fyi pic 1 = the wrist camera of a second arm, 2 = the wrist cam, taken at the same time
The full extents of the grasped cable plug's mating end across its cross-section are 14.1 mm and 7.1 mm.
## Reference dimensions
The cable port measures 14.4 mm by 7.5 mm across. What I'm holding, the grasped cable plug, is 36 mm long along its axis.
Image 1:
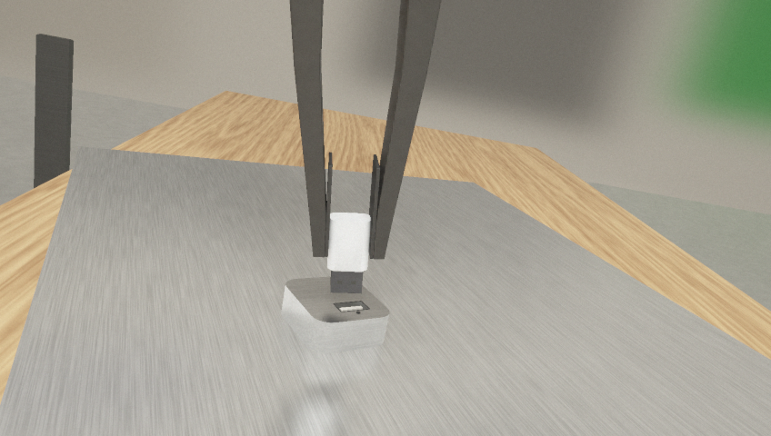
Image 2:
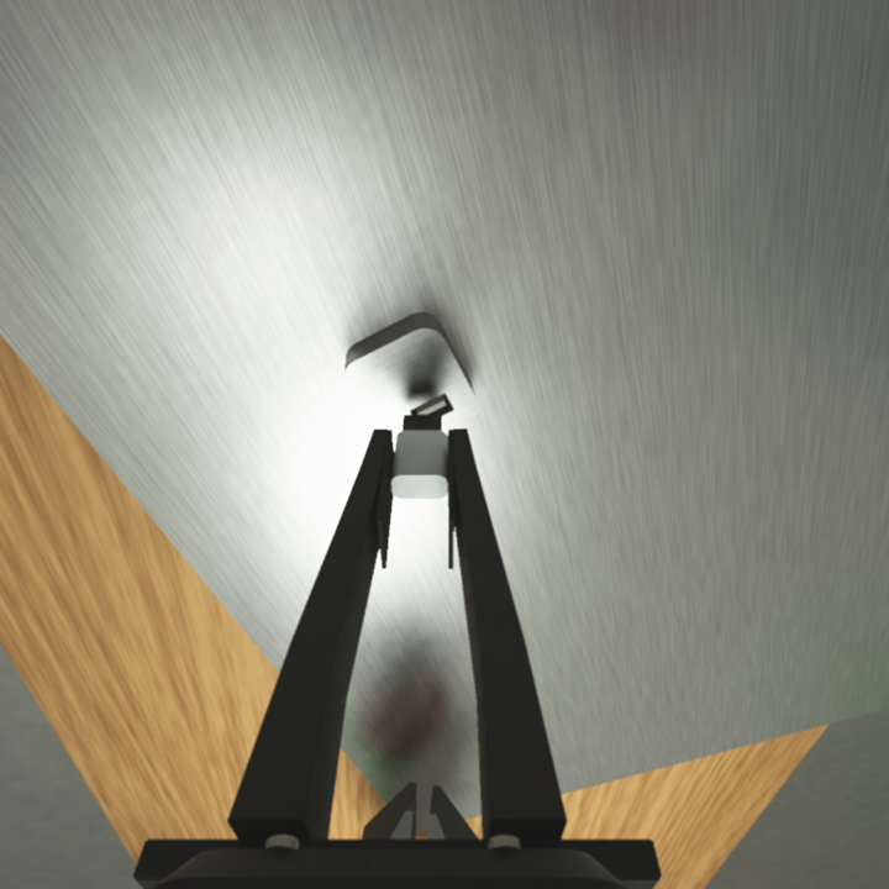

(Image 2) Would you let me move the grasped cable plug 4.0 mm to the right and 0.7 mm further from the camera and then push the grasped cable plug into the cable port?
No. Tilt the grasped cable plug's back end 7° to the right and 3° nearer to the camera, pivoting on its tip. Turn it 26° anticlockwise, as seen from its back end. Then make that move, and push it straight in.
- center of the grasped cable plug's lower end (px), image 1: (345, 289)
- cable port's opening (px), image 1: (351, 306)
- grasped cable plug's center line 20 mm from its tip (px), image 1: (348, 249)
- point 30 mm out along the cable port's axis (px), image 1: (363, 246)
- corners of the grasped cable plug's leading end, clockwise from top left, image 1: (330, 285), (360, 286), (361, 293), (330, 292)
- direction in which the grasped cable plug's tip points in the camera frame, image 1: [-0.08, 0.93, 0.37]
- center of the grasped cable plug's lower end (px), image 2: (422, 421)
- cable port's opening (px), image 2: (431, 410)
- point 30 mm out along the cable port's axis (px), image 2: (440, 456)
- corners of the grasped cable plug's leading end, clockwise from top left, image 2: (403, 413), (442, 413), (442, 429), (404, 429)
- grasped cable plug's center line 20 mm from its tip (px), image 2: (421, 456)
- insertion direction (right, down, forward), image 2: [-0.11, -0.56, 0.82]
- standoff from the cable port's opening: 8.0 mm
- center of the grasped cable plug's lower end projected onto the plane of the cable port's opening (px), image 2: (421, 410)
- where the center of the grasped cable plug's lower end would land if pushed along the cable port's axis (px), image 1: (342, 305)
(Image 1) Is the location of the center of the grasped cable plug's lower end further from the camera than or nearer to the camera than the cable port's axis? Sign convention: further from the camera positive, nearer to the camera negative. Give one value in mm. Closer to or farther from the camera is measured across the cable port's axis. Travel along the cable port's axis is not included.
-0.3
